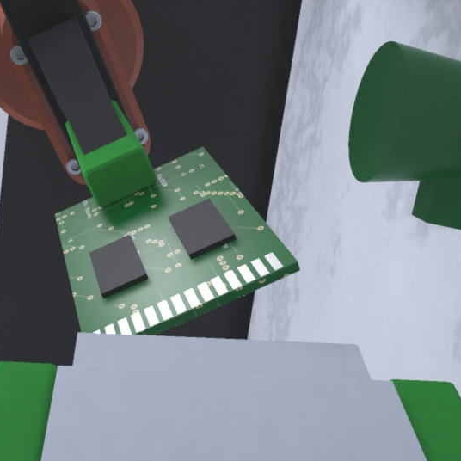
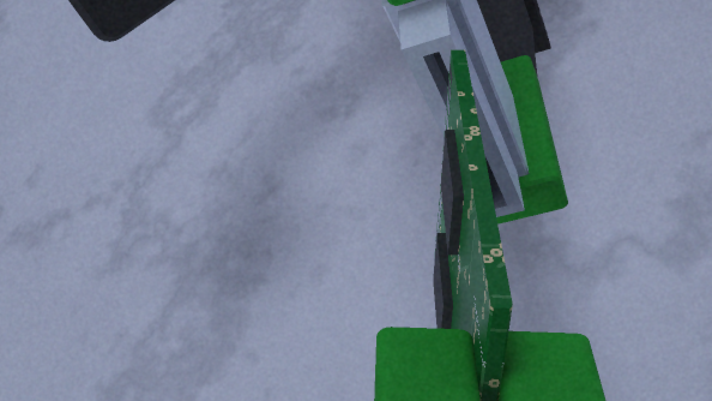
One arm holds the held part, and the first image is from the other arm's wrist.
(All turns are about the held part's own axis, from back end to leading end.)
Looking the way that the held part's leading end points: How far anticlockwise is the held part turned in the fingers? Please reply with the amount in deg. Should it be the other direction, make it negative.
0
